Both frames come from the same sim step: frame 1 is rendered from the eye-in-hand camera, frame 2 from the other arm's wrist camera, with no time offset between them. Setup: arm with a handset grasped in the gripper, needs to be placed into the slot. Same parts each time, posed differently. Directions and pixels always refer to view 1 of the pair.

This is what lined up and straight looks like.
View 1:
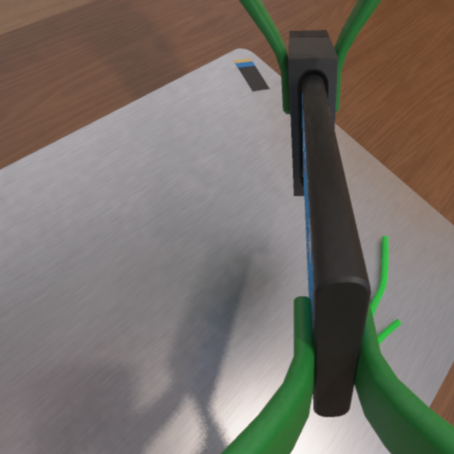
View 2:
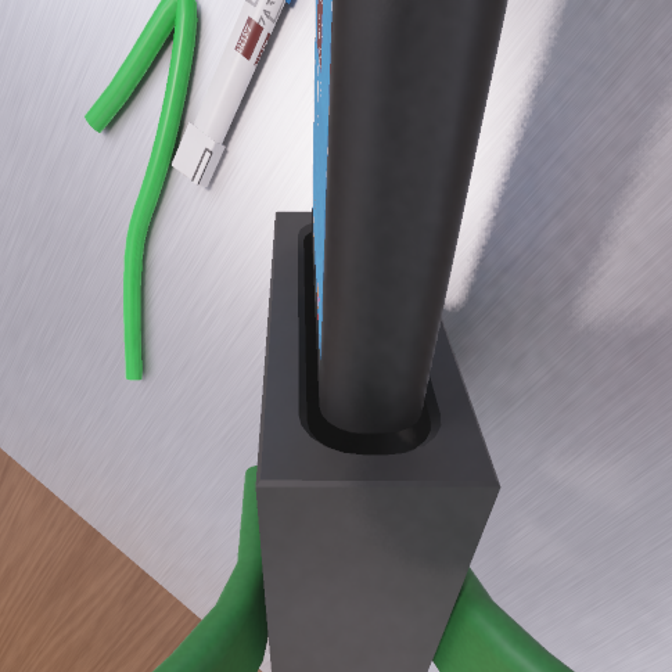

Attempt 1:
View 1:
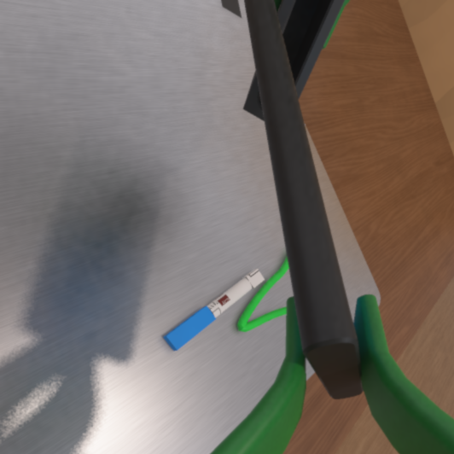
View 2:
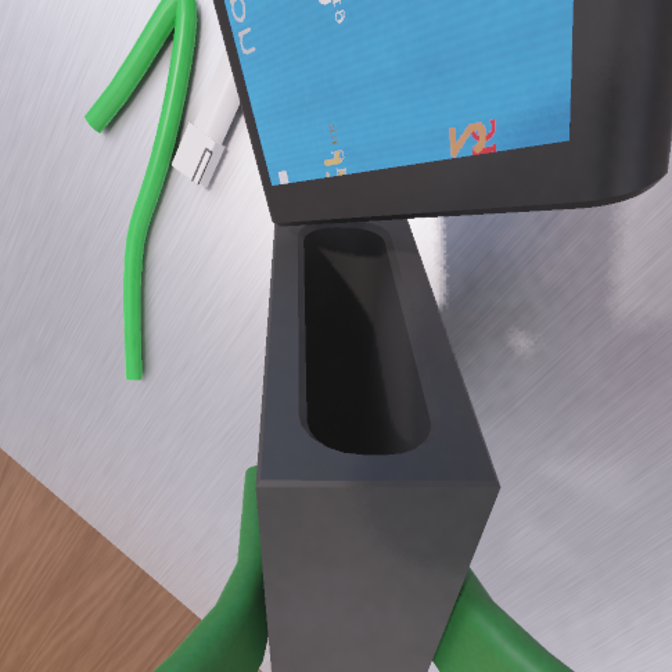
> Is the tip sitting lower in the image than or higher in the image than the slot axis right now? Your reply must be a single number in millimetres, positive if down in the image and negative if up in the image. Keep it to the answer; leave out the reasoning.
0
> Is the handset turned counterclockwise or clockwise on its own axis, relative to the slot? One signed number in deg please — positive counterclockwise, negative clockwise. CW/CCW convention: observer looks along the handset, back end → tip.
+41
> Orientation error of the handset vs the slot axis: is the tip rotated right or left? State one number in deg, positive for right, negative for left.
-8
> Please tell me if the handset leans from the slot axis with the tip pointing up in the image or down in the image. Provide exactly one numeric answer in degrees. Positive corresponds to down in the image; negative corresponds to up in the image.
-17
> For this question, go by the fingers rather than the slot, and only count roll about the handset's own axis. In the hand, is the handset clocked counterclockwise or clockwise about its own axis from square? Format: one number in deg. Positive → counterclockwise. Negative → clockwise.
+10
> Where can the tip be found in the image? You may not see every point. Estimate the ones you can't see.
(272, 55)
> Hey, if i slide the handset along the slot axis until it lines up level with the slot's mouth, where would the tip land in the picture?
(273, 50)

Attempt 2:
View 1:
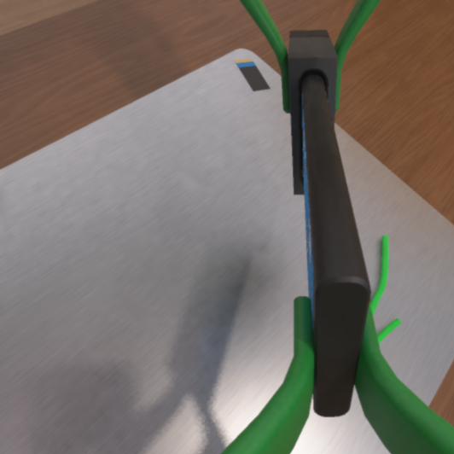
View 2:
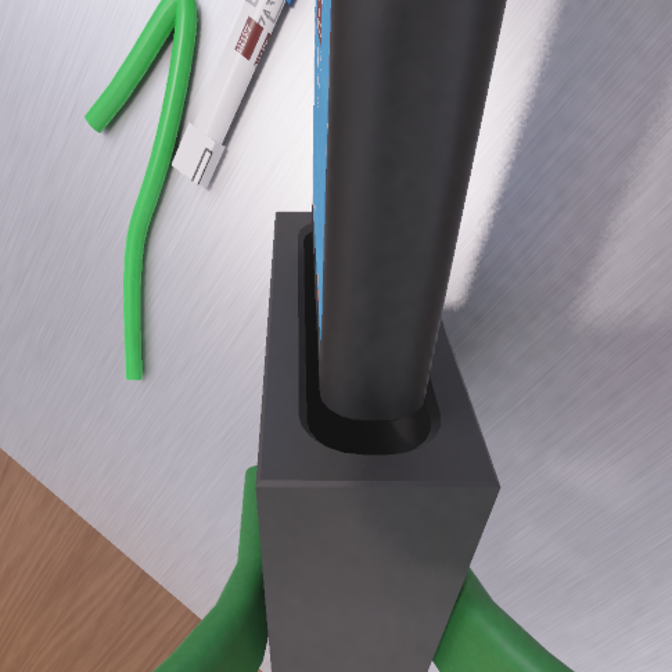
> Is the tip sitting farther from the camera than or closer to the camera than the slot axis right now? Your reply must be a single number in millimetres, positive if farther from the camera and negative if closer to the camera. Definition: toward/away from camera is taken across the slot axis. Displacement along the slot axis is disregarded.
0
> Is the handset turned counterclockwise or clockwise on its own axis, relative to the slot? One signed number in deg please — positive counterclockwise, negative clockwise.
0
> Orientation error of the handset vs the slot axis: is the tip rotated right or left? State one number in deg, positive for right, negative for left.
0
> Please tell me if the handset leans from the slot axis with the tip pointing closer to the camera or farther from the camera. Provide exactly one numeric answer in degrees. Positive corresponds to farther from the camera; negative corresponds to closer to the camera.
0
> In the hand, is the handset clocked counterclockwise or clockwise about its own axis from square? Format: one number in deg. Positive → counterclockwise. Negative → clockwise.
0
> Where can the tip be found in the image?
(312, 137)
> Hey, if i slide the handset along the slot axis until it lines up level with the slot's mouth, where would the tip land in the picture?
(312, 135)
